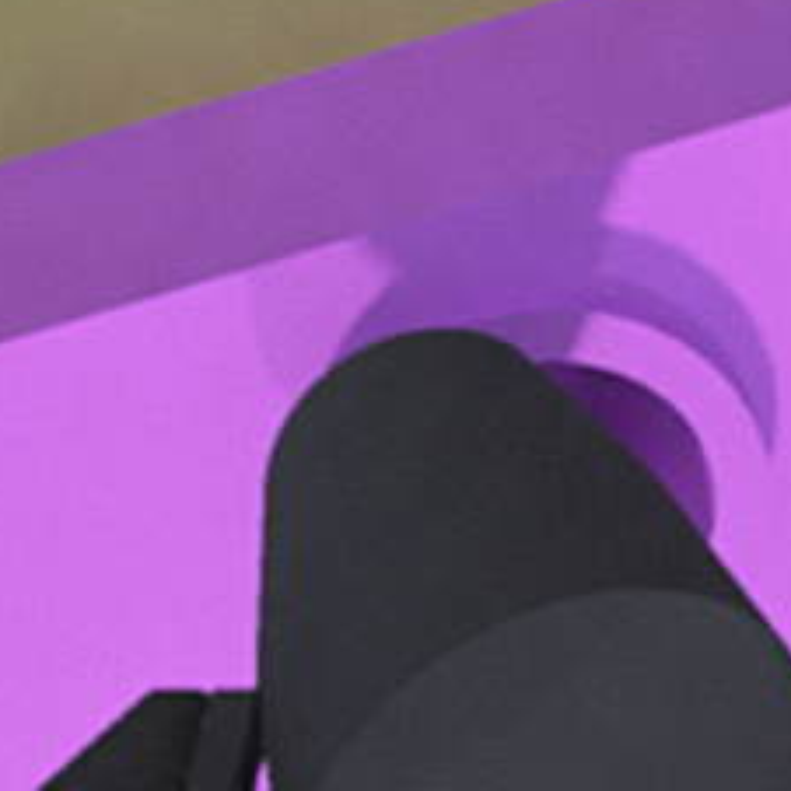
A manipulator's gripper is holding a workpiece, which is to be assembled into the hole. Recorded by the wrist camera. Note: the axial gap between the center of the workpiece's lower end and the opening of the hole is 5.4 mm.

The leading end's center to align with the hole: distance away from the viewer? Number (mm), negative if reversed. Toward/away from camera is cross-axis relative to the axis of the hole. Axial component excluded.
9.9
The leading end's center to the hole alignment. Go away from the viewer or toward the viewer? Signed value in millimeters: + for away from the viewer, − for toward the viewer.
9.9
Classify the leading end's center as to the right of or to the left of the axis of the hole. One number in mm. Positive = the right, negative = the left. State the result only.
-7.8
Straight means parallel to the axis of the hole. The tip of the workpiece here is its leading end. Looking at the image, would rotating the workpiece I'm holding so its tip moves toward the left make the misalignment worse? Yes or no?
Yes
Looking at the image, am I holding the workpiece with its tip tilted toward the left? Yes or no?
Yes
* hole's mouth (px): (539, 521)
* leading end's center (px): (419, 467)
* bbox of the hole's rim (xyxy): [359, 361, 715, 671]
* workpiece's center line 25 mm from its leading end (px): (540, 763)
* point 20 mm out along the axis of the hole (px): (579, 744)
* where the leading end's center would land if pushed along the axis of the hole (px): (416, 418)
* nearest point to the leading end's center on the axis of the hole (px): (549, 573)
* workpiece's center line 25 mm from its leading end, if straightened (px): (437, 780)
